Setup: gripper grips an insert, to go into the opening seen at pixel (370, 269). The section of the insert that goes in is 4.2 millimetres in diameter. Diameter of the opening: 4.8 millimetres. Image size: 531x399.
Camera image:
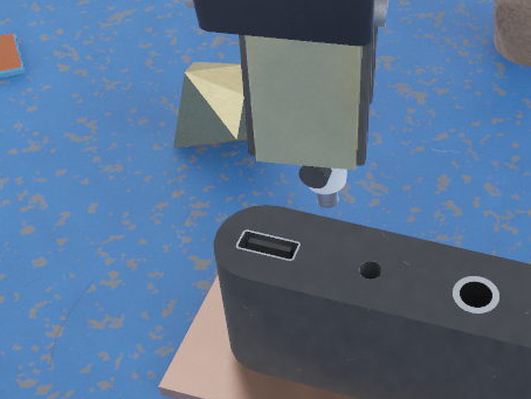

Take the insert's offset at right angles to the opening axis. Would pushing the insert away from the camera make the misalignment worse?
Yes

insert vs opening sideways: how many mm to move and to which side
9.0 mm, right

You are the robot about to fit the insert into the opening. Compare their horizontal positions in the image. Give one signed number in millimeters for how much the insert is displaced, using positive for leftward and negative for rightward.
+9.0 mm

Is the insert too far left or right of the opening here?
left
